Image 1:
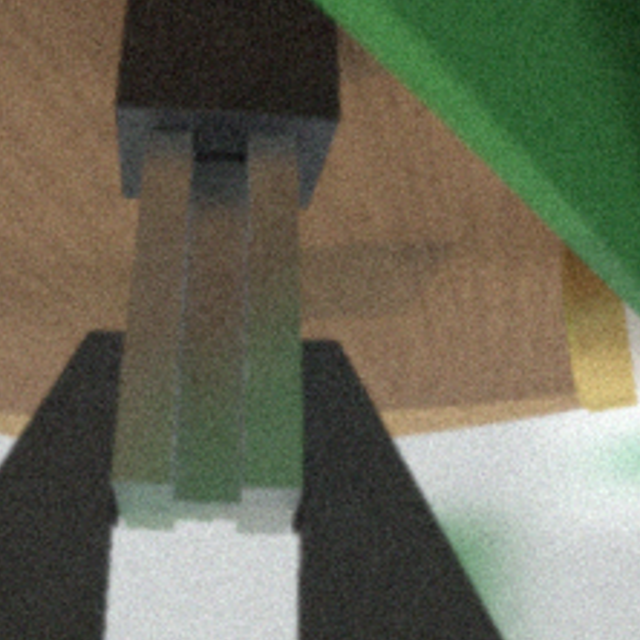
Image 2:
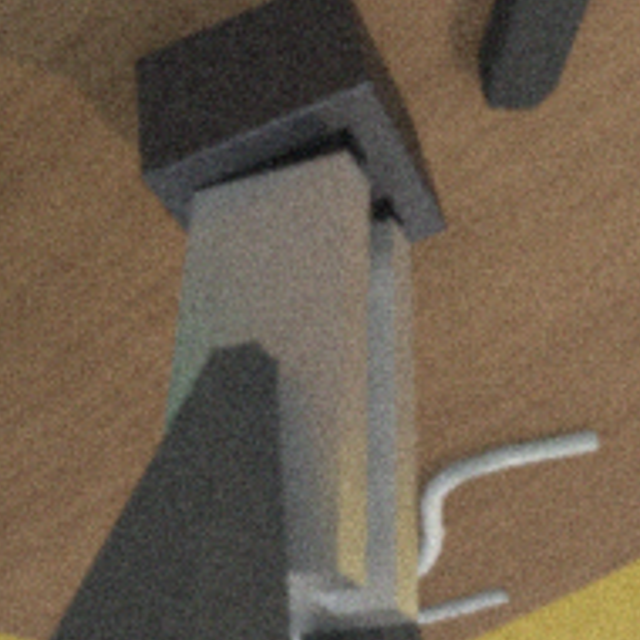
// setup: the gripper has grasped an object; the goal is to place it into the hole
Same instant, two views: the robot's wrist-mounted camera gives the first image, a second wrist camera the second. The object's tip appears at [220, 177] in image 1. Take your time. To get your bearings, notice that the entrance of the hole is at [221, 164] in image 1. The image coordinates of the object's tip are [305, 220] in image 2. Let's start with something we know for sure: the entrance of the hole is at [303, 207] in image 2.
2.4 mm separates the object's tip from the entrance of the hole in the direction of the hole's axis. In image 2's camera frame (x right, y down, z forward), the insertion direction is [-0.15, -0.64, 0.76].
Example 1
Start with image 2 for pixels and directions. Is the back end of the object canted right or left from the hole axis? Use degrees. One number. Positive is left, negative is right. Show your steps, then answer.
Tip at [305, 220]
30 mm back along its center line: [295, 420]
If it were straight, that would be at [342, 407]
The difference has a component of 48.8 px left
At about 8.45 px/mm, that's 48.8 / 8.45 = 5.8 mm
Its back end leans asin(5.8 / 30) = 11° that way, so its tip points right
=> 11

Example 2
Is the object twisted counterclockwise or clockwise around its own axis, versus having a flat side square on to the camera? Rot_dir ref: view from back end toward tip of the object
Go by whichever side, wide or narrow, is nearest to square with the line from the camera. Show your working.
Across its tip, its midline runs from [233, 238] to [380, 201]
Square to the camera, that would run from [223, 216] to [386, 224]
So it's rolled about 27° counterclockwise
=> counterclockwise

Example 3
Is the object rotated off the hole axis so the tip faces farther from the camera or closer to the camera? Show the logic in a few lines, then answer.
If it were straight, the object would be seen about 49° from end-on
It's seen about 53° from end-on
Its back end leans 53 - 49 = 4° farther from the camera, so its tip points closer to the camera
=> closer

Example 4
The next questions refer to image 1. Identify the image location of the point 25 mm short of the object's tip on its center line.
[214, 318]

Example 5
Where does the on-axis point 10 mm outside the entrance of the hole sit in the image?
[218, 222]

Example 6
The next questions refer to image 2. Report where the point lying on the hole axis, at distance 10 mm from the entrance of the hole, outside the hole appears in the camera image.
[314, 263]

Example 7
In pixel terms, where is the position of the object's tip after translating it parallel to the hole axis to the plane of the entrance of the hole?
[302, 207]

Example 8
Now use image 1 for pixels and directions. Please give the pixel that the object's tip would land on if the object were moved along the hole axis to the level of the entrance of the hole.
[221, 164]
